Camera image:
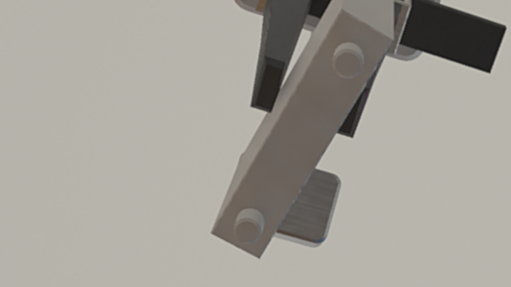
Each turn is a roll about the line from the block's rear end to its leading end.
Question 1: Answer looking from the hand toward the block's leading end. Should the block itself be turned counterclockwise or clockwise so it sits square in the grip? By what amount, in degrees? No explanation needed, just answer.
13 degrees clockwise
